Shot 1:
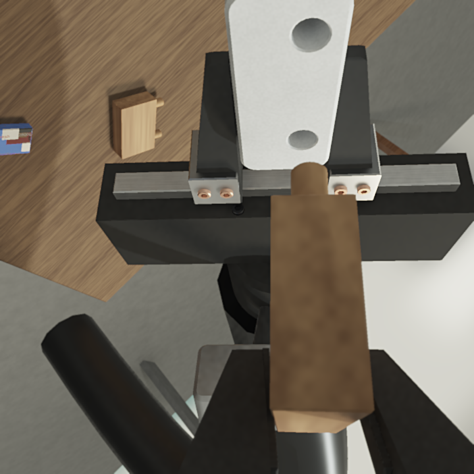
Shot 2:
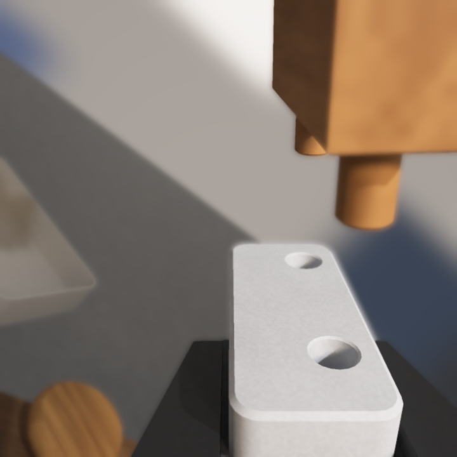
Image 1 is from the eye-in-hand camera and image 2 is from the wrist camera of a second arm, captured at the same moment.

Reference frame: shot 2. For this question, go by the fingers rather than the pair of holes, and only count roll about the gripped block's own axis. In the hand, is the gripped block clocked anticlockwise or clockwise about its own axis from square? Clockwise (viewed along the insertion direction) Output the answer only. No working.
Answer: anticlockwise
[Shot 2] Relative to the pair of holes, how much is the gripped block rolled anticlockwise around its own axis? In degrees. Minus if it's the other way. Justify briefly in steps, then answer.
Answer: Across its leading end, its midline runs from (310, 179) to (353, 178)
Matched to the pair of holes, that would run from (310, 179) to (354, 178)
So it's rolled about 1° anticlockwise
Answer: +1
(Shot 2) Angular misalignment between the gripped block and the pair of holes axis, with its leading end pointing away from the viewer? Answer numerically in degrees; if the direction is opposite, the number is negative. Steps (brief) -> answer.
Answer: If it were straight, the gripped block would be seen about 74° from end-on
It's seen about 73° from end-on
Its rear end leans 74 - 73 = 1° toward the viewer, so its leading end points away from the viewer
Answer: +1
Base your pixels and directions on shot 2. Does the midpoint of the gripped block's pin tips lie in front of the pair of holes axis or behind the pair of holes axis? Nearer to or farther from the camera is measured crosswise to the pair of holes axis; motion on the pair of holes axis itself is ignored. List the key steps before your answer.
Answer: Shot 2: leading end at (332, 179), pair of holes at (316, 298)
Shot 1: leading end at (305, 211), pair of holes at (305, 95)
Let g be the gap along the axis, d the offset away from shot 2's camera, and s the offset to the right in shot 2
s ≈ 1.1 mm
In shot 2 it looks 20.2 mm out along the axis: 0.86 g + 0.51 d = 20.2
In shot 1 it looks 27.2 mm out along the axis: 0.73 g - 0.65 d + 0.22 s = 27.2
Solving: g = 28.9 mm, d = -9.1 mm
Answer: in front
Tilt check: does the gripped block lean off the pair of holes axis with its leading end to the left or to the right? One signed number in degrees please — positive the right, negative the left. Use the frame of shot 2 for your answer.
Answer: +1
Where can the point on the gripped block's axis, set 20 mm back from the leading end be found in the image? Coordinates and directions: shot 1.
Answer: (308, 289)
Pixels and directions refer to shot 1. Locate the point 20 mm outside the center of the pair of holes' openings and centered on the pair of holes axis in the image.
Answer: (310, 159)
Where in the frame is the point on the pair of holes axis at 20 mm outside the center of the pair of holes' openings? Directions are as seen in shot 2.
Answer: (323, 209)
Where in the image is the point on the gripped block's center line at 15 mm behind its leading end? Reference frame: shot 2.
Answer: (339, 86)
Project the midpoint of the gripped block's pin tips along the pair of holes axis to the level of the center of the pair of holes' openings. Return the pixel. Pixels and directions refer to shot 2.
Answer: (319, 322)
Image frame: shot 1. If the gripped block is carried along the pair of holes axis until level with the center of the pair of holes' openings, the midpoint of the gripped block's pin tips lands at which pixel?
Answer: (300, 119)
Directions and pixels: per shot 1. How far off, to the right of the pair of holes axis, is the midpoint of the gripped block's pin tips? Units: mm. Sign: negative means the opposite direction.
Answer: -1.8
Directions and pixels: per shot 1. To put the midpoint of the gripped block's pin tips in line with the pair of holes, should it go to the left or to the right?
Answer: right
